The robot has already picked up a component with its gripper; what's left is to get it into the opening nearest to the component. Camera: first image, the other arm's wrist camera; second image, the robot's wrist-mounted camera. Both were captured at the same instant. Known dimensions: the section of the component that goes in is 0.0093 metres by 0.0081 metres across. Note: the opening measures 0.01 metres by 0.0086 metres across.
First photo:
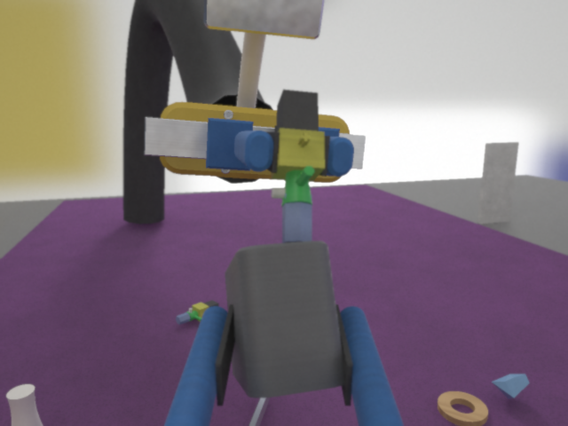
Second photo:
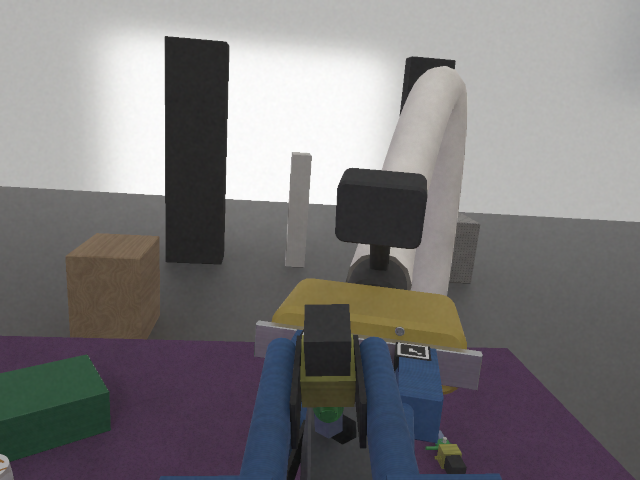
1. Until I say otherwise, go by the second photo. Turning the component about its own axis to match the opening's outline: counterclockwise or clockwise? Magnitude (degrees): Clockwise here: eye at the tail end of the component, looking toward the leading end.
0 degrees
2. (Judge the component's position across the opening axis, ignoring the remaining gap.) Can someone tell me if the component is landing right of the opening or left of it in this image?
It's landing left of it.
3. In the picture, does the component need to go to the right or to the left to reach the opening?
It needs to go to the right.
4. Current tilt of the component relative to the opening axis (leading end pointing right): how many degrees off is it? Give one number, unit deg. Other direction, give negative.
7
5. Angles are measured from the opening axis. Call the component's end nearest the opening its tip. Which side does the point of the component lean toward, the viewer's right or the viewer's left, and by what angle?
The viewer's right, 7°
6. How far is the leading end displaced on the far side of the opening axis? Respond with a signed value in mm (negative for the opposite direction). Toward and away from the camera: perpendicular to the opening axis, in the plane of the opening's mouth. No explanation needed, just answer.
-1
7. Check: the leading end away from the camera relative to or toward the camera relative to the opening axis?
toward
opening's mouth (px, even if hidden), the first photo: (283, 251)
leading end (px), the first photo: (296, 243)
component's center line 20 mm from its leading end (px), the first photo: (296, 178)
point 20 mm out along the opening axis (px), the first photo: (276, 185)
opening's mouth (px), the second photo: (342, 428)
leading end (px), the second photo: (328, 424)
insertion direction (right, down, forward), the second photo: [-0.09, 0.75, 0.66]
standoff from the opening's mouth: 2 mm
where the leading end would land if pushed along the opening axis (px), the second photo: (327, 428)
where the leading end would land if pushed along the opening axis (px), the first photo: (297, 250)
